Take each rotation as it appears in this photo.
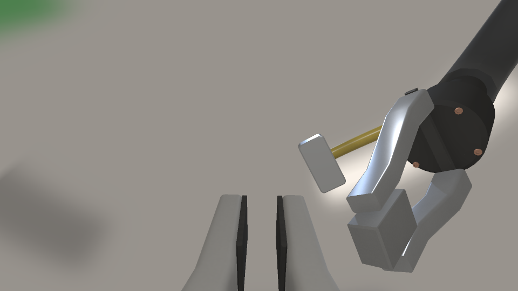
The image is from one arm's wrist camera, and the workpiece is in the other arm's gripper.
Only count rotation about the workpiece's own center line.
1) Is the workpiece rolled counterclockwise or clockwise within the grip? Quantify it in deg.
clockwise, 8°
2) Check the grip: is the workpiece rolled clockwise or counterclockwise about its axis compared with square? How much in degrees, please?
clockwise, 8°
